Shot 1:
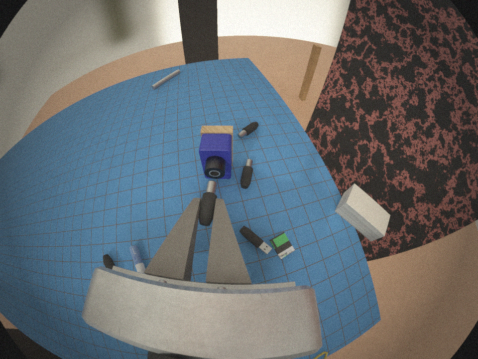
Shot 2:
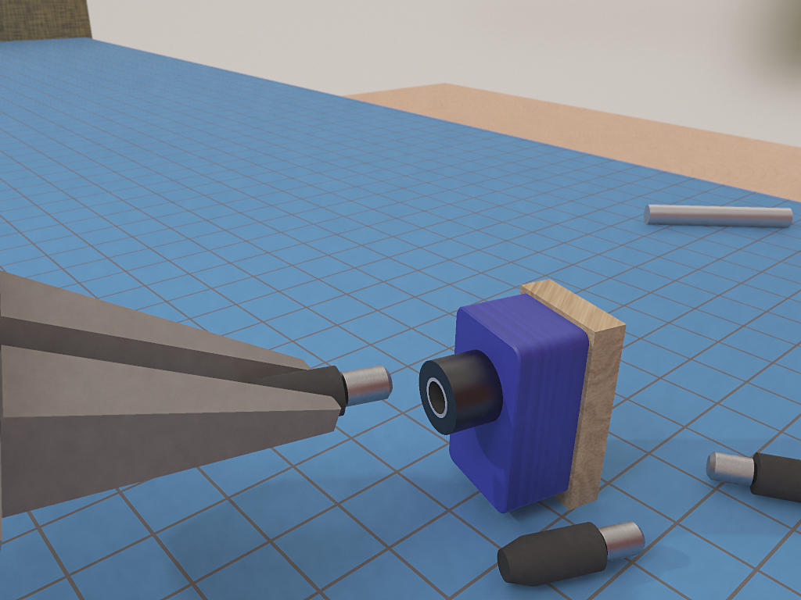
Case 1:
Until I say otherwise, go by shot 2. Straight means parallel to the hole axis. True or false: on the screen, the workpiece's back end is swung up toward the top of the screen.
True
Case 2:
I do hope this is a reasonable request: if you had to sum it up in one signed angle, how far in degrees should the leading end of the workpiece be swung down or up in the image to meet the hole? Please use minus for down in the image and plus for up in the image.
+3°
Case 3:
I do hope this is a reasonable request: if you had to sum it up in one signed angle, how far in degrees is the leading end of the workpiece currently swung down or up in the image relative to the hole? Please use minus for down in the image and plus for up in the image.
-3°
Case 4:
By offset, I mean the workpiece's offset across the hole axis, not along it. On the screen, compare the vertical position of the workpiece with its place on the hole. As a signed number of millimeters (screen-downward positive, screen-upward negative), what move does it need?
+8 mm
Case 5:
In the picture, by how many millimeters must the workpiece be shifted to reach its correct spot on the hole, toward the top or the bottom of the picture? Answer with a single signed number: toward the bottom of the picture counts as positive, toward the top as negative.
+8 mm
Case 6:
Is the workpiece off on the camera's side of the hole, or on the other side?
the camera's side
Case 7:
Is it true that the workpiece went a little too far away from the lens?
No
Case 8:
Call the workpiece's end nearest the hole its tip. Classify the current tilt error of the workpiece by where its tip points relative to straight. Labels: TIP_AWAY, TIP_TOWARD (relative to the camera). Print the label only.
TIP_TOWARD
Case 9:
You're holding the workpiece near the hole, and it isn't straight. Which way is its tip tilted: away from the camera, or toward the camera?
toward
